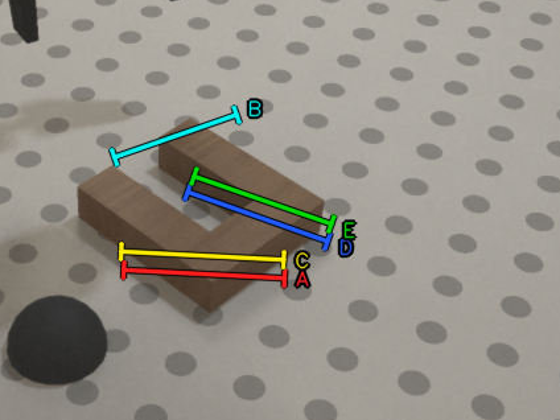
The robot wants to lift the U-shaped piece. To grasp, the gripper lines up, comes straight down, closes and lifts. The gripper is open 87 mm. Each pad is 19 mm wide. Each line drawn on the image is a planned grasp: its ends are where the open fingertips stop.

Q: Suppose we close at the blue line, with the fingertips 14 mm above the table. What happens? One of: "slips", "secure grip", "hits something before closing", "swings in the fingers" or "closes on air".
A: secure grip
